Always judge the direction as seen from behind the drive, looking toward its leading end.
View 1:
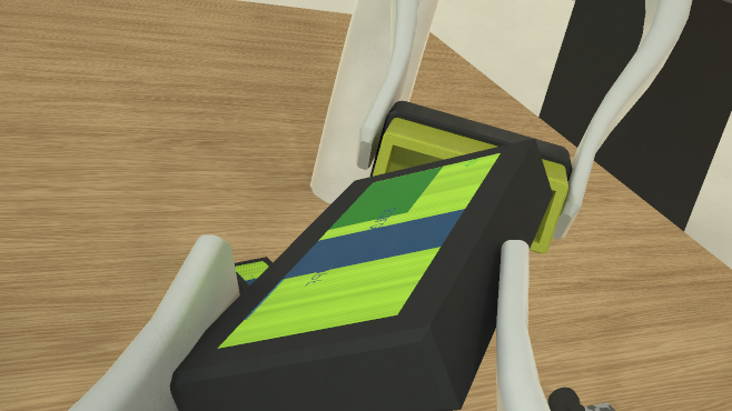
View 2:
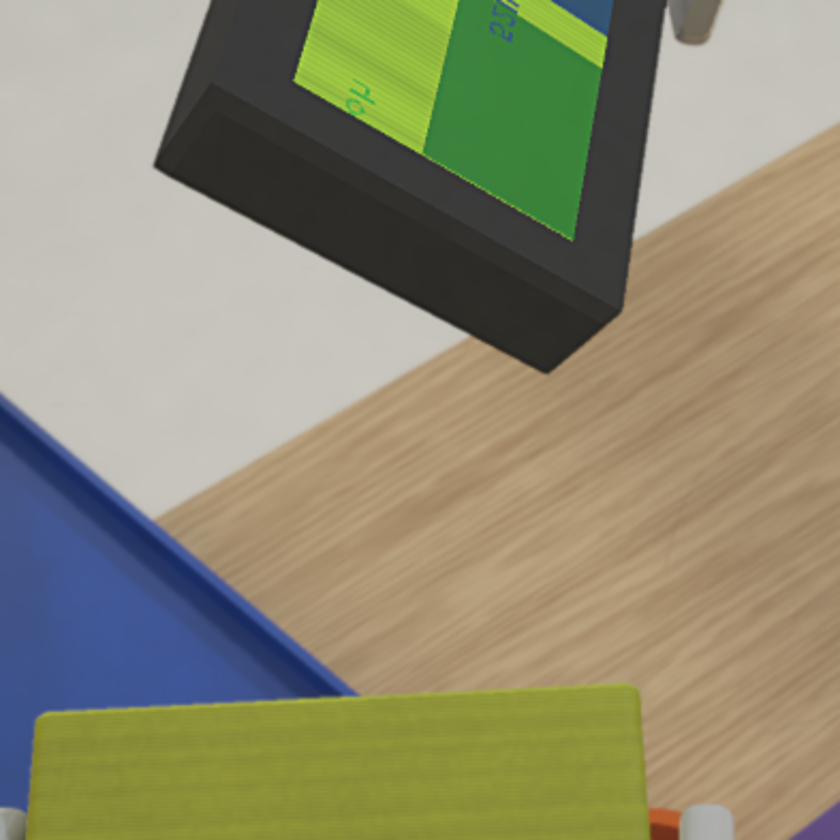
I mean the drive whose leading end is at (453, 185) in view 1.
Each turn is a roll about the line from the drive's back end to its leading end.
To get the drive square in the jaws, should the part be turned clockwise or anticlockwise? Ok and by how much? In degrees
18° clockwise
